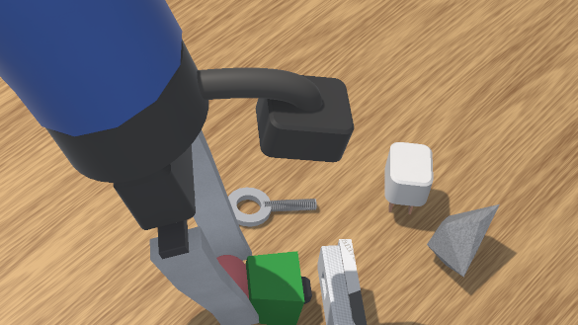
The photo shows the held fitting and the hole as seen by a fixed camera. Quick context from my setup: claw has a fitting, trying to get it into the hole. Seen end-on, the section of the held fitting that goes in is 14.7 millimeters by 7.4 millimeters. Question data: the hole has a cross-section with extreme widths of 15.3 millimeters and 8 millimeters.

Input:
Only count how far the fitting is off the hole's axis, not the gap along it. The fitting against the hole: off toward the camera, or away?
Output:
away

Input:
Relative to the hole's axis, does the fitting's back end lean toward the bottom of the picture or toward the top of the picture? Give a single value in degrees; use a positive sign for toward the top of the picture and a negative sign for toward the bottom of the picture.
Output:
3

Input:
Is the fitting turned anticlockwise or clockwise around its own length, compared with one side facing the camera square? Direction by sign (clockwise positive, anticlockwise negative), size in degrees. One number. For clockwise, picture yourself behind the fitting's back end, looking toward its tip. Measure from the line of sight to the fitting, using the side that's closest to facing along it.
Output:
-34

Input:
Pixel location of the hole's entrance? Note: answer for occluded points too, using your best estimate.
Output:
[323, 284]

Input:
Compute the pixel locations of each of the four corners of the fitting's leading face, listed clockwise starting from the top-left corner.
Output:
[309, 279], [312, 295], [310, 301], [307, 284]

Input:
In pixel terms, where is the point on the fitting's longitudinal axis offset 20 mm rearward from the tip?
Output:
[276, 289]

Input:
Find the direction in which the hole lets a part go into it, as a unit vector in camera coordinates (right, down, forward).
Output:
[1.00, -0.02, 0.04]

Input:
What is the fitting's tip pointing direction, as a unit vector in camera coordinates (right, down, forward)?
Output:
[0.99, 0.03, 0.10]

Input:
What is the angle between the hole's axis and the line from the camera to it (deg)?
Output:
80

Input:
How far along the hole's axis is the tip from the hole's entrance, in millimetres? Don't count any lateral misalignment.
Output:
6.0 mm

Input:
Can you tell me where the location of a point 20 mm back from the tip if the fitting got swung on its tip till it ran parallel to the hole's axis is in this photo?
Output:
[276, 291]

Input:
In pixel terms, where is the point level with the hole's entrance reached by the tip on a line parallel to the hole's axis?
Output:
[320, 290]
